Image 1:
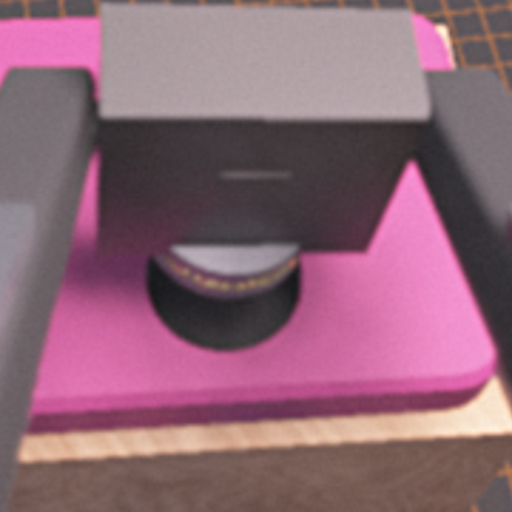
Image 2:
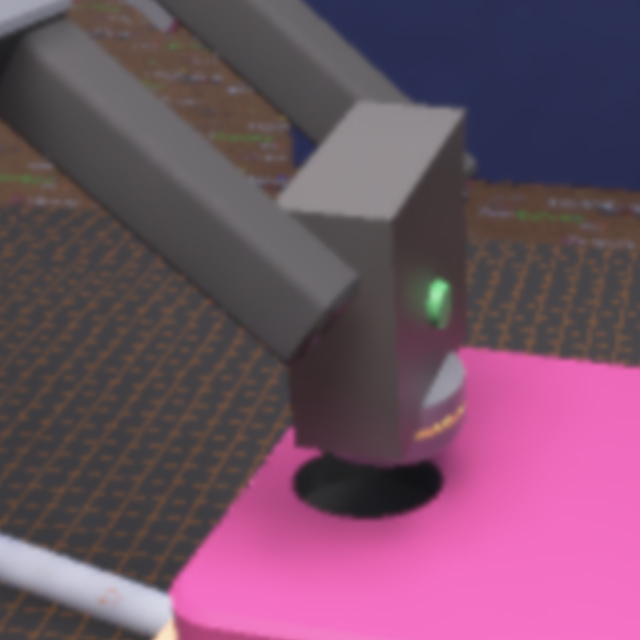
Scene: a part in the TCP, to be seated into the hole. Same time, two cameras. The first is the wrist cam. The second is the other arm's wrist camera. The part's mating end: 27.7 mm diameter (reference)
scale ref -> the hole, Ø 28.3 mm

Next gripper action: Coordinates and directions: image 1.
Swing the part's top 5° left, pivoting on its leading end. Move the part 3.9 mm towards the camera. Then slide it straight in.
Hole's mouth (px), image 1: (224, 277)
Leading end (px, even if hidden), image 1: (225, 225)
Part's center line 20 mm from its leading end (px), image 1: (239, 166)
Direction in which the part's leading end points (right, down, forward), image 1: [-0.13, 0.56, 0.82]
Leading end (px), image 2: (387, 425)
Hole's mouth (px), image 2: (367, 480)
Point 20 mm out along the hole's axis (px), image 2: (365, 380)
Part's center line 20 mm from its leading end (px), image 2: (382, 323)
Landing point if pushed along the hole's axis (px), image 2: (388, 483)
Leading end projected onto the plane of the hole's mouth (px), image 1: (223, 256)
